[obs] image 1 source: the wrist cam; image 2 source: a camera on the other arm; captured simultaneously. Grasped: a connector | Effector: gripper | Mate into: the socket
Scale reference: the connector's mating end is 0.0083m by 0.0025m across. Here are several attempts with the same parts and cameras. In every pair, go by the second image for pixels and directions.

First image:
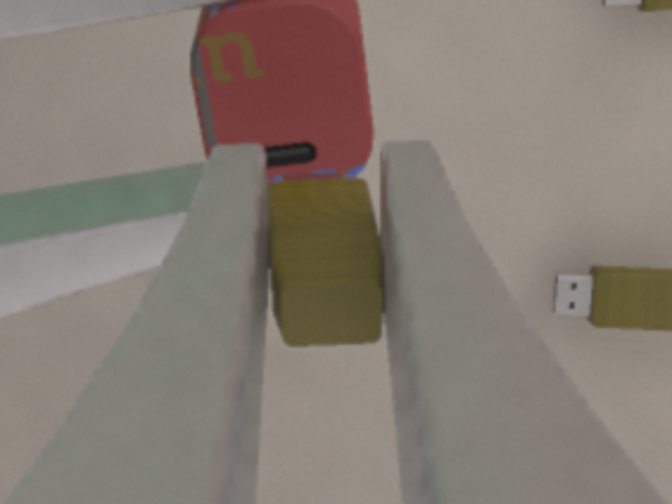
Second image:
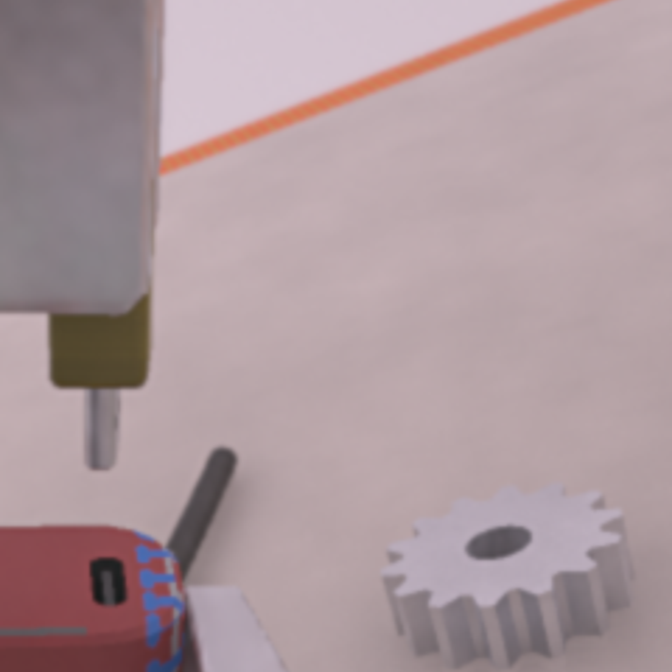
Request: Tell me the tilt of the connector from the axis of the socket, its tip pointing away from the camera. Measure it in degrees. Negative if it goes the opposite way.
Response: -3.1
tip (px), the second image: (102, 453)
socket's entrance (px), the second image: (108, 580)

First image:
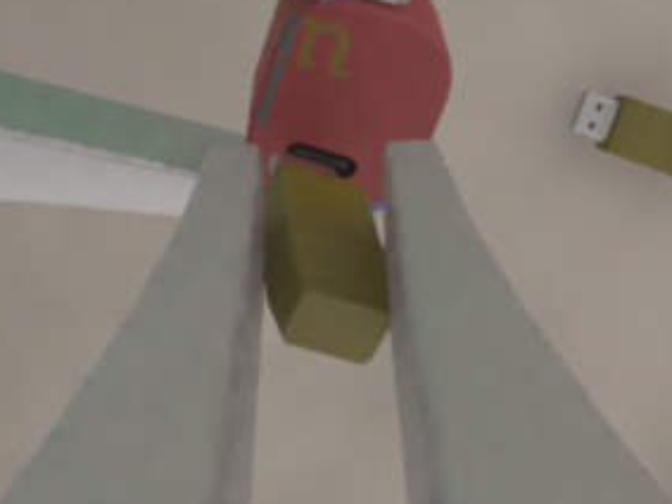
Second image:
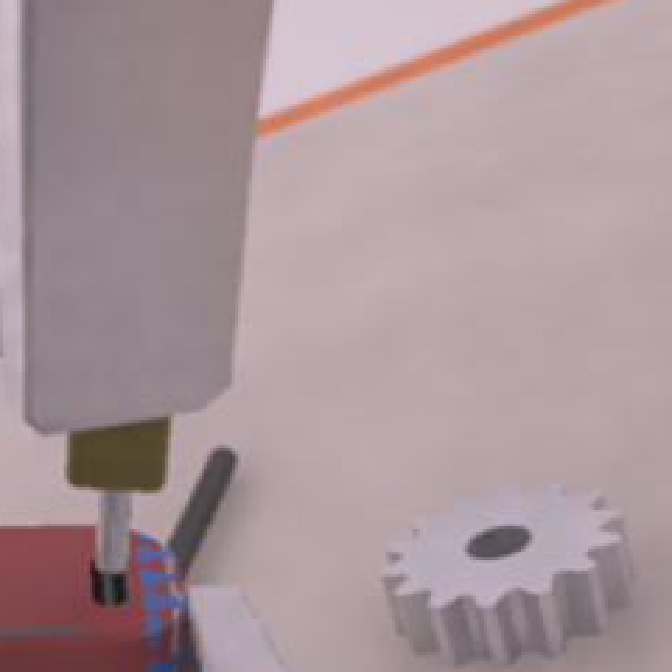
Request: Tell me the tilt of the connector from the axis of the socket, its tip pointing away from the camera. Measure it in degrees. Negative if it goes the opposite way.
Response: -8.2
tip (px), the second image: (112, 557)
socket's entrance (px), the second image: (108, 580)

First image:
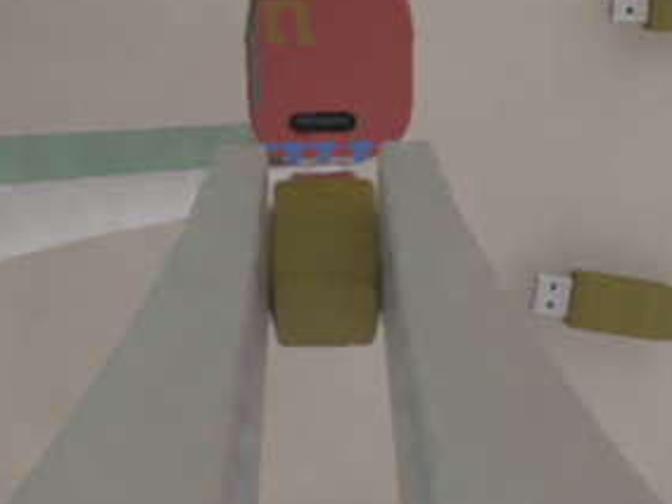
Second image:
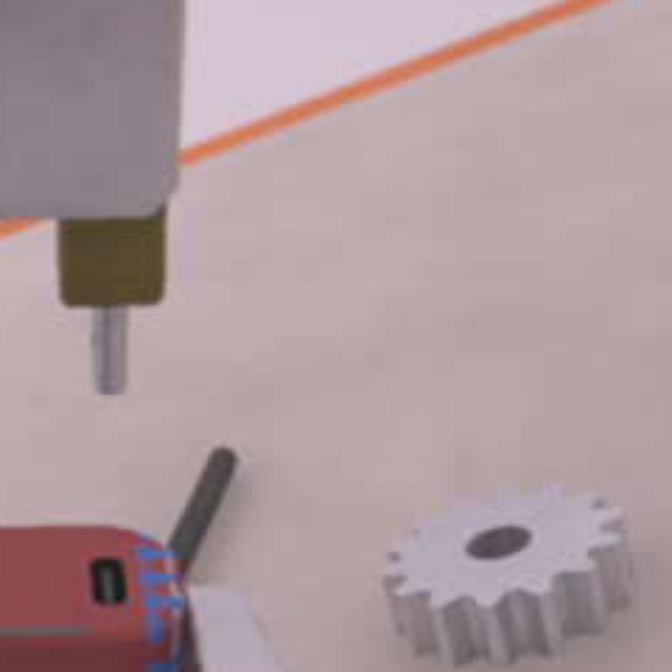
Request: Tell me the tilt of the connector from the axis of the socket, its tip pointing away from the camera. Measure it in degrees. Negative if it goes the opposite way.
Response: 0.0
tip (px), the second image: (108, 376)
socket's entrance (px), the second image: (108, 580)

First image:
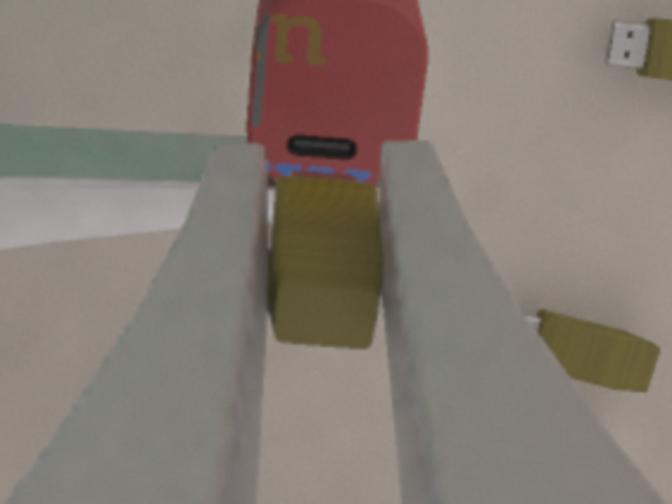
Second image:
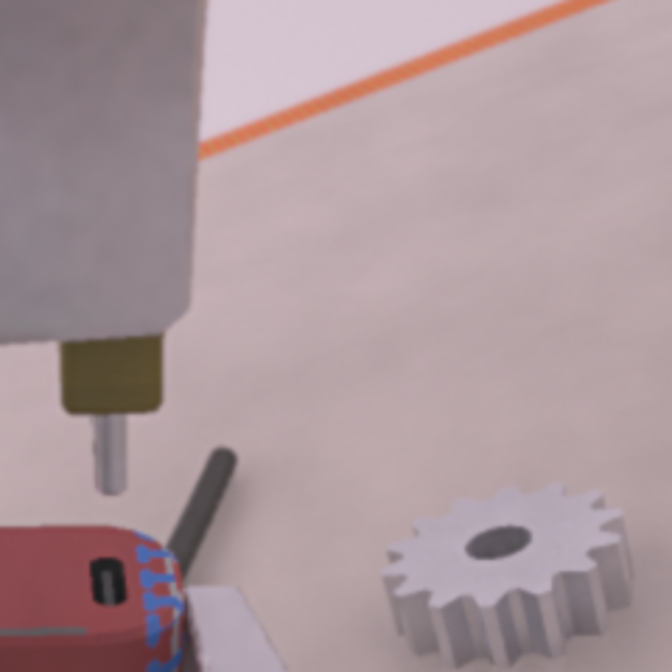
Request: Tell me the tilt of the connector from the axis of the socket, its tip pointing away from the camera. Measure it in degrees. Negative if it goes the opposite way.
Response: -0.2
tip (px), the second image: (109, 475)
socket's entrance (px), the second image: (108, 580)

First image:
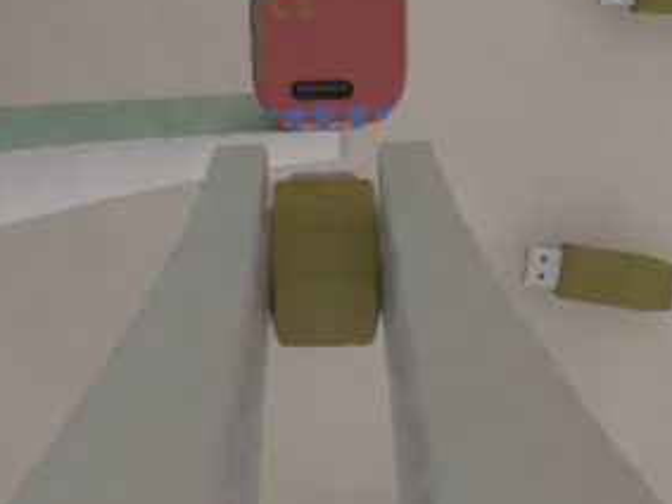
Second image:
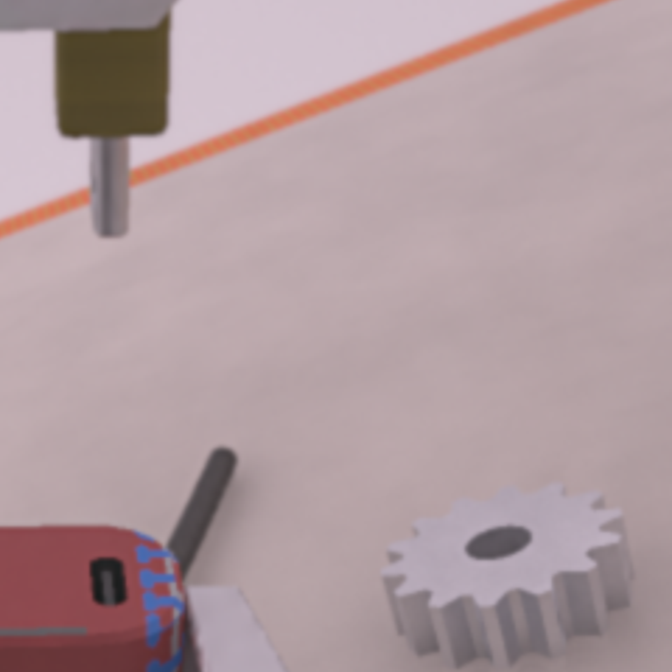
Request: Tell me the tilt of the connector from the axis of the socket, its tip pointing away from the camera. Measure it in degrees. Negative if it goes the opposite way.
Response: 0.0
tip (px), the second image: (109, 223)
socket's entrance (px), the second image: (108, 580)

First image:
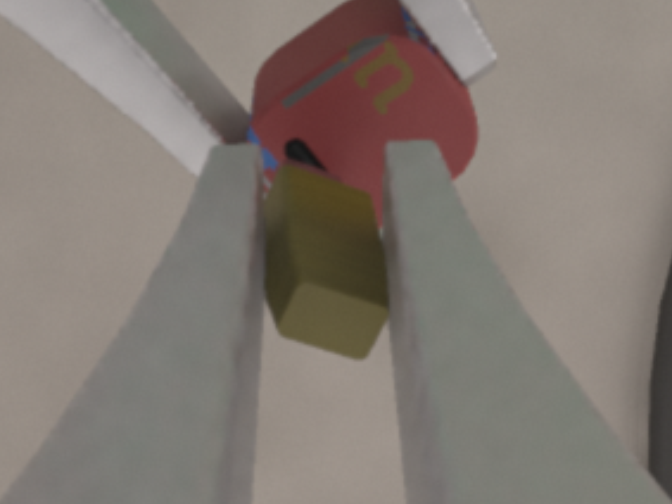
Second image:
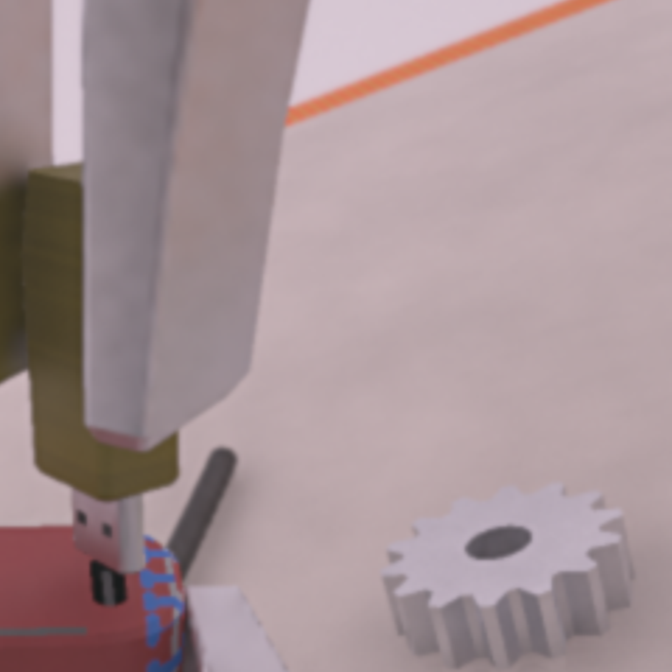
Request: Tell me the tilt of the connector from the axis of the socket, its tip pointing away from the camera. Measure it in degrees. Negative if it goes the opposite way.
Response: -4.3
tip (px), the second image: (108, 558)
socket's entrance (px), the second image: (108, 580)
